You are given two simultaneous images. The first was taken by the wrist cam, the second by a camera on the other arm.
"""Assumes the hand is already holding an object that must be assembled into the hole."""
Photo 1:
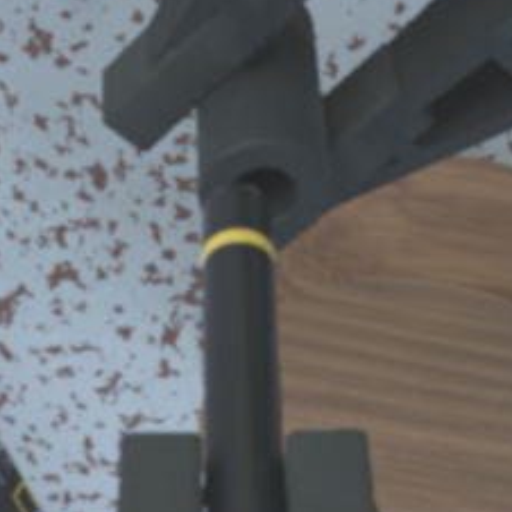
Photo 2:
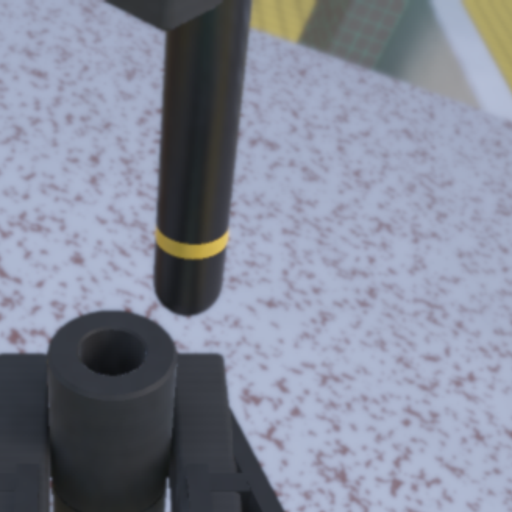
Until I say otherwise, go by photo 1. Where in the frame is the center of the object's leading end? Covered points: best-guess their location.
(236, 196)
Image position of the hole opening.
(264, 195)
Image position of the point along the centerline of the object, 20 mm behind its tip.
(241, 356)
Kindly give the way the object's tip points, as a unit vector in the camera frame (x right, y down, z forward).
[-0.02, -0.76, 0.64]
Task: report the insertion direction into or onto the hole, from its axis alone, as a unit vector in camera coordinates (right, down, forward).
[-0.03, -0.76, 0.65]
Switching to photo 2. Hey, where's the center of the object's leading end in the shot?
(185, 307)
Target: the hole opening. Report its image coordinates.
(112, 350)
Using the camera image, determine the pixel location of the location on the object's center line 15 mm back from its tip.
(196, 167)
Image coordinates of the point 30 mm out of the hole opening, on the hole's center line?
(118, 72)
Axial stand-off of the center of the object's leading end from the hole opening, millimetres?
7.8 mm
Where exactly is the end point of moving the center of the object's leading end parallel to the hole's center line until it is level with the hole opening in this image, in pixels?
(180, 369)
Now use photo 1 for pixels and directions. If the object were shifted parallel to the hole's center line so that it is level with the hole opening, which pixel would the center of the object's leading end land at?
(234, 141)
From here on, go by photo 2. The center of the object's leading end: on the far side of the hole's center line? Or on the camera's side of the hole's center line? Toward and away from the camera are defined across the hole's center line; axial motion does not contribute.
camera's side
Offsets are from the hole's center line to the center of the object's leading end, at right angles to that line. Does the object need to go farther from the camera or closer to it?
Farther from the camera, by 2.1 mm.
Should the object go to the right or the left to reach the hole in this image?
The left
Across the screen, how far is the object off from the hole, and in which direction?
6.6 mm to the right
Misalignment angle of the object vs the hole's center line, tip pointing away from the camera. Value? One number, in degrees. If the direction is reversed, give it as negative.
-0.7
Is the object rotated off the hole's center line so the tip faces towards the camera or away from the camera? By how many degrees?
towards, 0.7°
